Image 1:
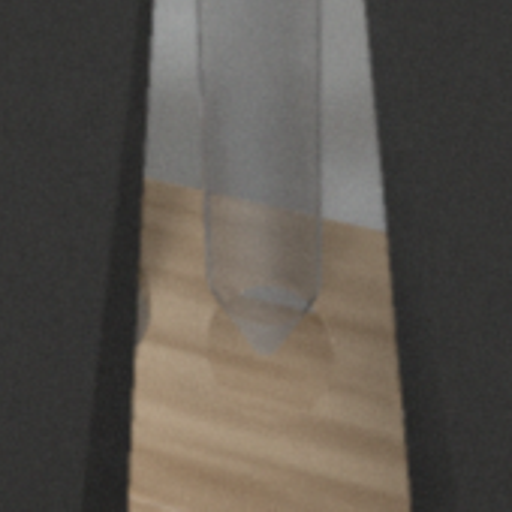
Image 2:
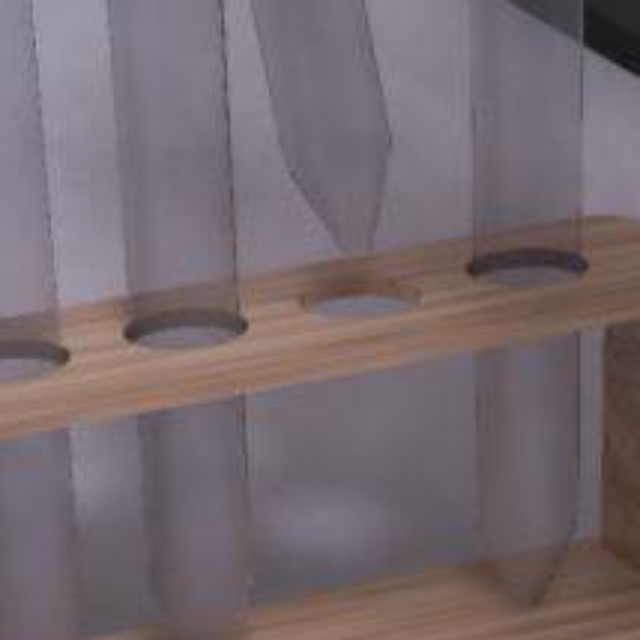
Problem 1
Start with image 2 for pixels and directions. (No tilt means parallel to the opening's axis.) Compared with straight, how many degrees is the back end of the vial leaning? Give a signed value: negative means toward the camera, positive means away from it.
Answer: +19°
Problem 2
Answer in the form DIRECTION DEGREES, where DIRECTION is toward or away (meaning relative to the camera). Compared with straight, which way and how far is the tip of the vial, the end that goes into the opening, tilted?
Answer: toward 19
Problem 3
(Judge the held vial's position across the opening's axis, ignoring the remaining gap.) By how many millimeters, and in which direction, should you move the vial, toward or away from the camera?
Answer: 1 mm away from the camera
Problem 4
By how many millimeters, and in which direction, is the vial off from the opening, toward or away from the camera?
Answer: 1 mm toward the camera
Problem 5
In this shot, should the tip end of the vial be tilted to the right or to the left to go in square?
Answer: It should be tilted to the left.
